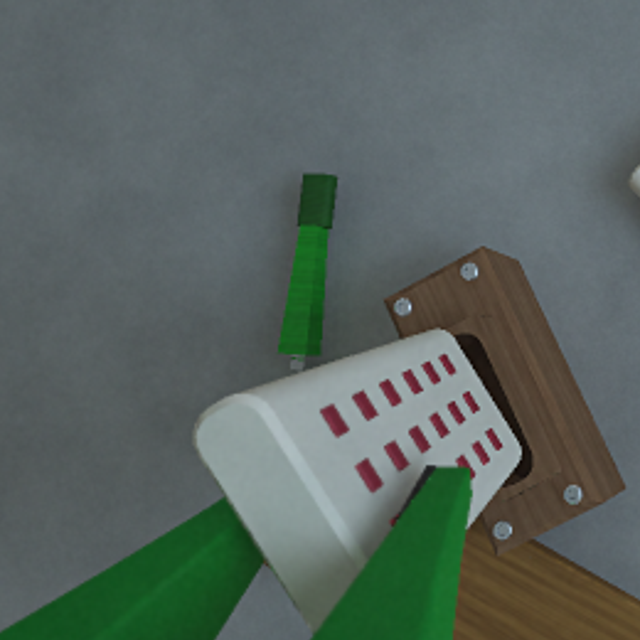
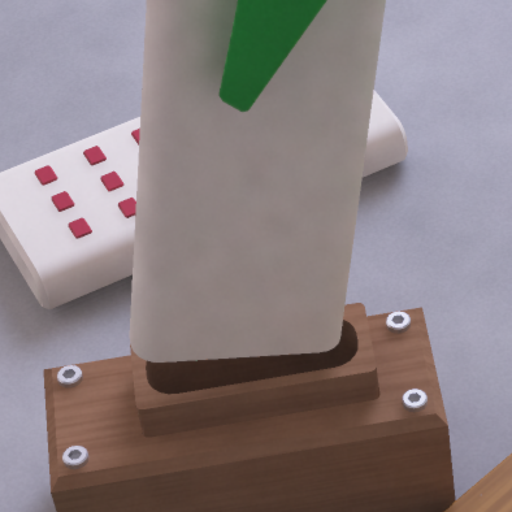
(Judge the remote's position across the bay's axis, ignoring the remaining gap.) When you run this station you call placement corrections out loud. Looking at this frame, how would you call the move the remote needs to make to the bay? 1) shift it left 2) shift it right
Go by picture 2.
2
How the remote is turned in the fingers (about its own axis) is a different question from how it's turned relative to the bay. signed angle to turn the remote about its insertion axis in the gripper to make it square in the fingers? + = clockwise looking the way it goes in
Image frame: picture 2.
+31°
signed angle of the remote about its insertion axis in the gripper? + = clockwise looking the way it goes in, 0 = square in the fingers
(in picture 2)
-31°
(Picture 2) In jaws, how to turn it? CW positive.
+31°
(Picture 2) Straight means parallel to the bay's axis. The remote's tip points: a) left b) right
a
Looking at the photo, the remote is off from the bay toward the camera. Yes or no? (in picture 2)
Yes
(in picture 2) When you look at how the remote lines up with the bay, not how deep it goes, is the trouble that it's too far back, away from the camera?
No
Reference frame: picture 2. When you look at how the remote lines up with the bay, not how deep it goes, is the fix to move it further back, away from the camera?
Yes
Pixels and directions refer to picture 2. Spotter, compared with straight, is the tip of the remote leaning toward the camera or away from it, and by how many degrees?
Toward the camera, 3°
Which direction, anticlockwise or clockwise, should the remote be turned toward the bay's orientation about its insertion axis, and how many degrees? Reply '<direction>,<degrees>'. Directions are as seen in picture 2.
clockwise,3
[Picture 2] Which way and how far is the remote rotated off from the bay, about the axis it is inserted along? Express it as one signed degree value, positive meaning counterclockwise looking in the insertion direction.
+3°
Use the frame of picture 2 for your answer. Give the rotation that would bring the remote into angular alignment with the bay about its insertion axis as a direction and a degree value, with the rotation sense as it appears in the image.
clockwise 3 deg
